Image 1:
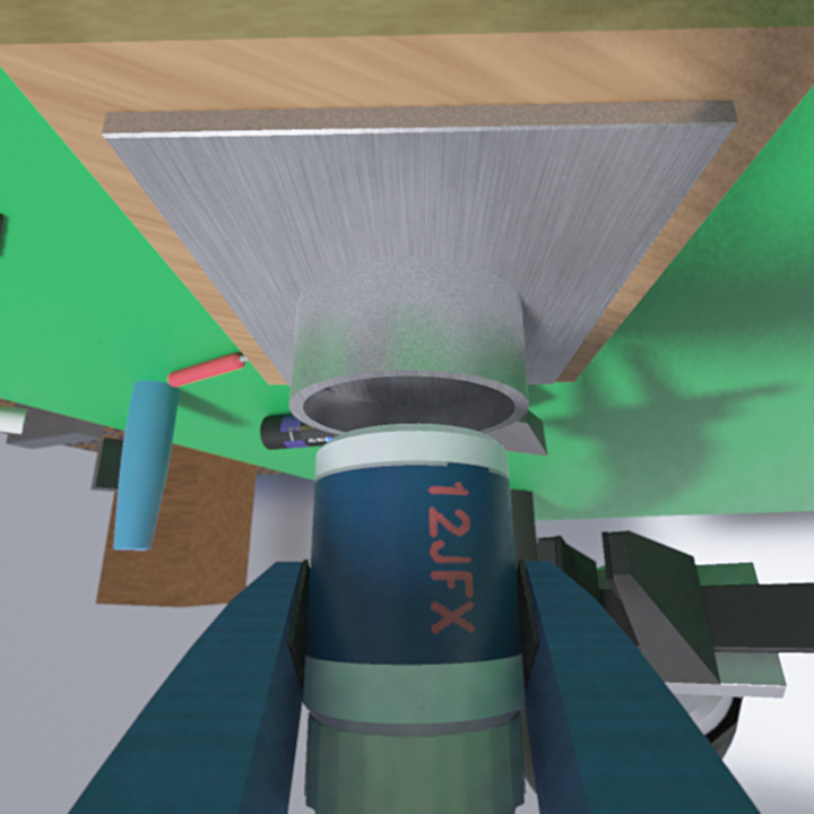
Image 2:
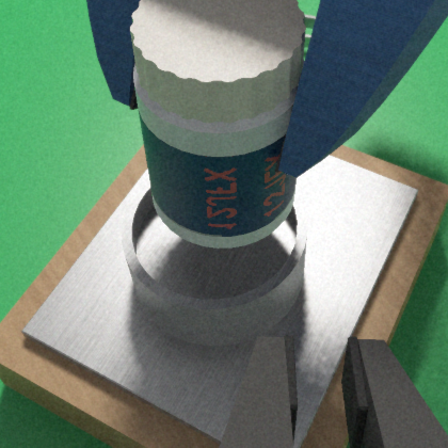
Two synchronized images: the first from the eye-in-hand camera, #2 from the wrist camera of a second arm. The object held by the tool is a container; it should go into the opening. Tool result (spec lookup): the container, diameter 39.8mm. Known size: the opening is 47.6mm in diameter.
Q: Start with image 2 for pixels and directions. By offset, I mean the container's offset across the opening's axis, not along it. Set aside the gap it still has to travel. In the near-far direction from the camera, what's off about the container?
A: It's too far from the camera.
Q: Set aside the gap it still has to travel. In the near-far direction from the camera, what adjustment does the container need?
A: Move it nearer the camera.
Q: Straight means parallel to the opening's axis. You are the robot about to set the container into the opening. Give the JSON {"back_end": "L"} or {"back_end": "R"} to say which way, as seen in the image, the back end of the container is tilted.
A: {"back_end": "R"}
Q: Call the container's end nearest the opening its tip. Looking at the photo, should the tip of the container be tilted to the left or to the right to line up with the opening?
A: To the right.
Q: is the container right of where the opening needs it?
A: yes
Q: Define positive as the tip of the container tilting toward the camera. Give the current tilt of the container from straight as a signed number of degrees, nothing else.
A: 2
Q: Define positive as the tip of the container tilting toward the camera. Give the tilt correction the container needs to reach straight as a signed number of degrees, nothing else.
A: -2
